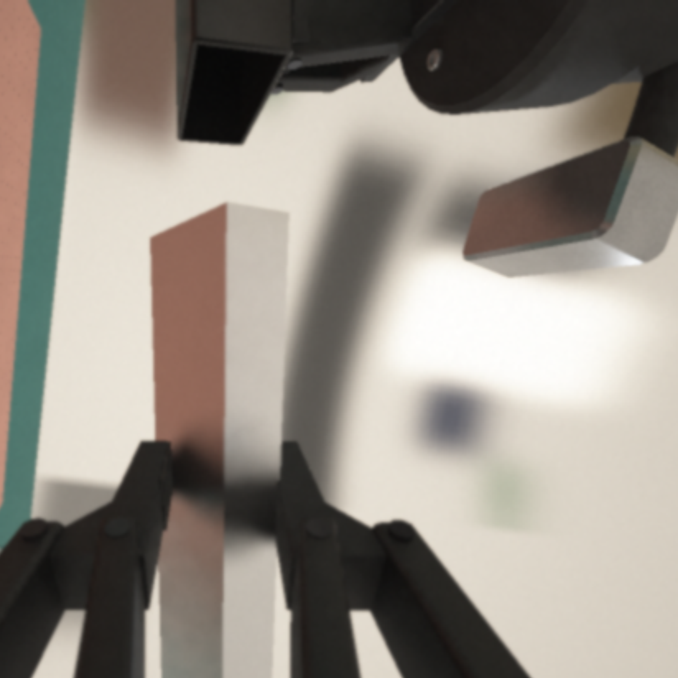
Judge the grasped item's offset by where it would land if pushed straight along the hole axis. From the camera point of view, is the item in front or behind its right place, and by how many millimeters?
In front, 9 mm

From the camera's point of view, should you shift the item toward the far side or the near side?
The far side

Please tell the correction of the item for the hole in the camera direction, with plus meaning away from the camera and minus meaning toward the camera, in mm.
+9 mm

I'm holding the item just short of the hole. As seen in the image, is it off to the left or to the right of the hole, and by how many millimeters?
To the left, 3 mm

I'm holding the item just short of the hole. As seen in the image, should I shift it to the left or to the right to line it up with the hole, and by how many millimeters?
To the right, 3 mm

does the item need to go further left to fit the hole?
no
